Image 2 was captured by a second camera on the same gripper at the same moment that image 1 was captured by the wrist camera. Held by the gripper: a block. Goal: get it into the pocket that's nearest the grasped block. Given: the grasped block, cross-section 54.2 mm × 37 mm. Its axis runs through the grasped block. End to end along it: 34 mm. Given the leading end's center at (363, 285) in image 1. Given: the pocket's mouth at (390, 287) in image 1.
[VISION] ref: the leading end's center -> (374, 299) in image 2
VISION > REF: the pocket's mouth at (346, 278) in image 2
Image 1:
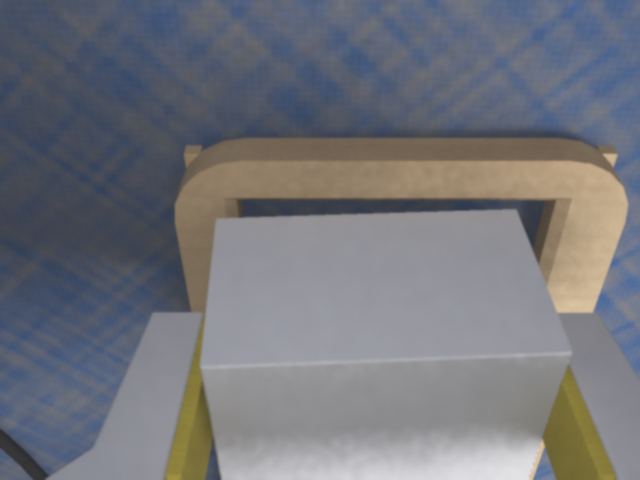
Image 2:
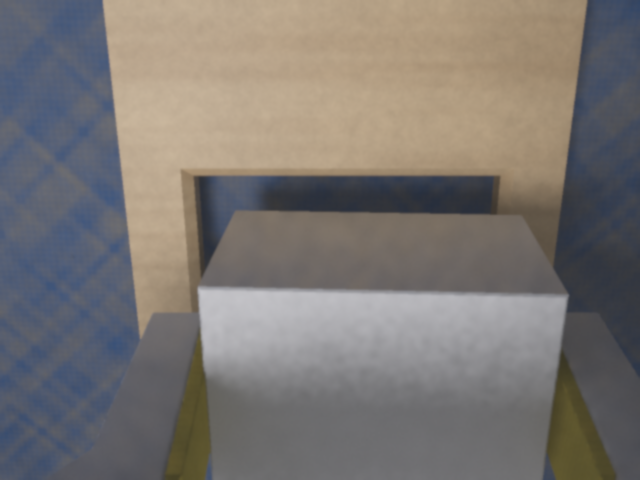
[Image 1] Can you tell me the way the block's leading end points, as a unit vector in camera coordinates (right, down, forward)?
[-0.05, -0.65, 0.76]
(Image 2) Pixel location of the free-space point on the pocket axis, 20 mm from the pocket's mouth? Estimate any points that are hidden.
(348, 327)
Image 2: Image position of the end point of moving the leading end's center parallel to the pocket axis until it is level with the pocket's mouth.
(374, 293)
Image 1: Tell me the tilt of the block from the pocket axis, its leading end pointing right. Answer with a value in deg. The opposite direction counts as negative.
-2.8
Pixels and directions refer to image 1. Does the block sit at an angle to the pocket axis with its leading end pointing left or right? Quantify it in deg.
2.8 degrees left
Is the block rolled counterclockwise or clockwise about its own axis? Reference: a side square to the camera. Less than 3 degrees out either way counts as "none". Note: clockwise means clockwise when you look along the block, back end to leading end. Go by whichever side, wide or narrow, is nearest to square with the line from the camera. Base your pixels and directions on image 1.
clockwise
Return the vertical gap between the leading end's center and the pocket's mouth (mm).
2.6
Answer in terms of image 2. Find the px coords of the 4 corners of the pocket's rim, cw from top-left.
(191, 178), (502, 178), (484, 369), (205, 369)
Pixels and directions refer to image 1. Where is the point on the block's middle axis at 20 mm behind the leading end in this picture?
(373, 365)
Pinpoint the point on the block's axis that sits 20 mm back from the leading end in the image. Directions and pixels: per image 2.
(376, 351)
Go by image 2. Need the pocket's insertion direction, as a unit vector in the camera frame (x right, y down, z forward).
[0.00, -0.37, 0.93]
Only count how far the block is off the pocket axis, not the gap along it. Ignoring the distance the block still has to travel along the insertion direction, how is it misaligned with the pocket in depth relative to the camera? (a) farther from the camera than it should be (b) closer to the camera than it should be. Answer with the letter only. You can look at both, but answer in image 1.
b
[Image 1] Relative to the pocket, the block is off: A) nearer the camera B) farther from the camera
A
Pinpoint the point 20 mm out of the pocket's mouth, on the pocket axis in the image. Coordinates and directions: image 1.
(398, 366)
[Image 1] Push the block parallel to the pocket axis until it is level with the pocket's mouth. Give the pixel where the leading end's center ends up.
(363, 276)
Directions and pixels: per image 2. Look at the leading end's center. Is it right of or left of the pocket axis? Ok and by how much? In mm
5.3 mm right
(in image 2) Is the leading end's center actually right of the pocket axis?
yes
